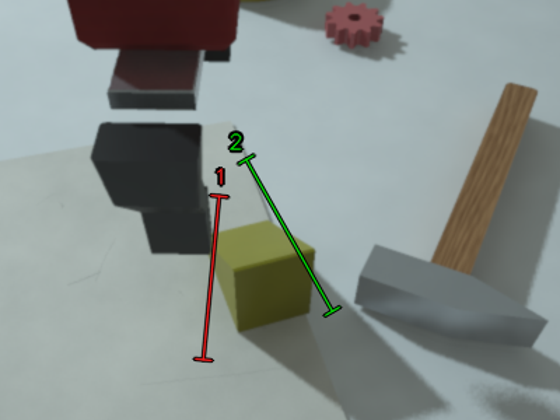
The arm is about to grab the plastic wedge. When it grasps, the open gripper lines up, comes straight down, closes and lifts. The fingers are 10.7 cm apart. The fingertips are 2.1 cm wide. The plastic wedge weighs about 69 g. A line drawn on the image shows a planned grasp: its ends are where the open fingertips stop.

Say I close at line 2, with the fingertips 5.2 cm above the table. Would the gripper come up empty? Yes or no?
Yes
